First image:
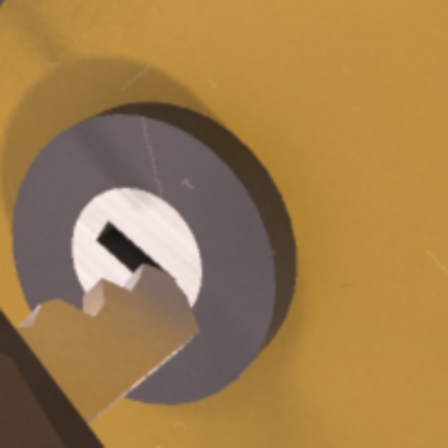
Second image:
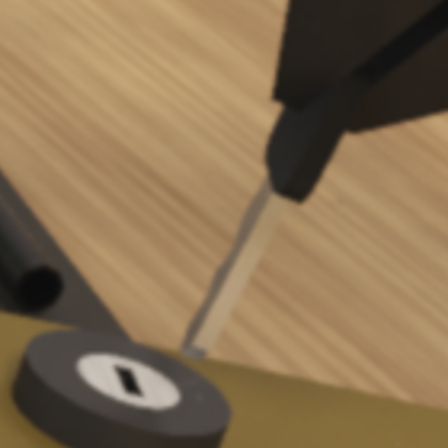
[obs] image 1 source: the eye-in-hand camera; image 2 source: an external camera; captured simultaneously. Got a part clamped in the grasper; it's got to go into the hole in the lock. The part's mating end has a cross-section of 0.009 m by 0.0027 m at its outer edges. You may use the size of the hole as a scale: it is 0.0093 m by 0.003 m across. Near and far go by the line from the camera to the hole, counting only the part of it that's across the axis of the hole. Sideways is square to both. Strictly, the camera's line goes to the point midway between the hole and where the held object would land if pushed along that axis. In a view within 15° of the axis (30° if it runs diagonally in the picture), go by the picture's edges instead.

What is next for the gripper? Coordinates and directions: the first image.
Tilt the part's tail end 3° toward the bottom of the picture and 7° away from the viewer, pivoting on its tip. Twist it 10° anticlockwise, as seen from its tail end. Move the part 4.5 mm toward the top of the picture and 6.3 mm away from the viewer. Then push it straight in.
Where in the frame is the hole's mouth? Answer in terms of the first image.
[135, 259]
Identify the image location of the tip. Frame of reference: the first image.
[168, 293]
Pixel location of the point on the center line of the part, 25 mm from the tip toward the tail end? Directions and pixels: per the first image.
[51, 371]
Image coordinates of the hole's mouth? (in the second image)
[128, 381]
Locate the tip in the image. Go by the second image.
[189, 354]
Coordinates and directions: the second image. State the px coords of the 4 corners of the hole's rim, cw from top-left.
[112, 364], [131, 368], [144, 398], [125, 394]
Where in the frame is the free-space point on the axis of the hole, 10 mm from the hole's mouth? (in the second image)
[150, 320]
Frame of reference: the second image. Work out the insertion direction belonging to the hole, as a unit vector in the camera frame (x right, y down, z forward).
[-0.25, 0.89, 0.39]
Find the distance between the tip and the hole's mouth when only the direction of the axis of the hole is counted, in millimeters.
8.7 mm
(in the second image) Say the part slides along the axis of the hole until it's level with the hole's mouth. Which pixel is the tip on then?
[169, 407]
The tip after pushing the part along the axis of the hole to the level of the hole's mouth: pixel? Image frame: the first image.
[203, 263]
